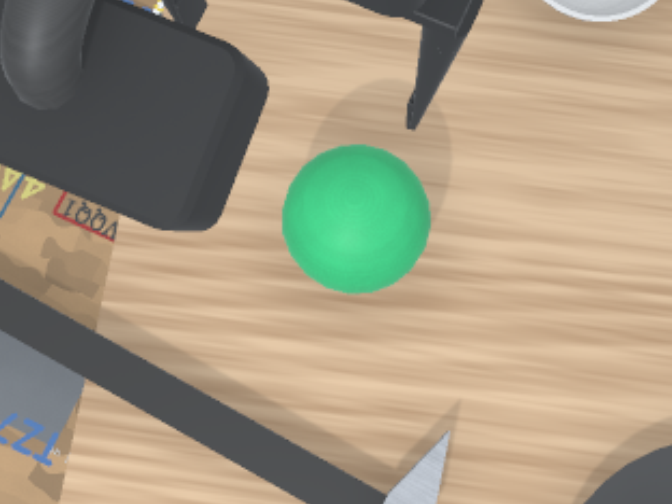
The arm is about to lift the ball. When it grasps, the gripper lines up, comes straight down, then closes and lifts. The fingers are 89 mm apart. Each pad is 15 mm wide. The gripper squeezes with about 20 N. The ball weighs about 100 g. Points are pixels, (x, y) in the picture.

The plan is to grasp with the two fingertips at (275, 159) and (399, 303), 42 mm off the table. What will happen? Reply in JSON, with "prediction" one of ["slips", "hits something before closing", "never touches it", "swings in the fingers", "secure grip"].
{"prediction": "secure grip"}
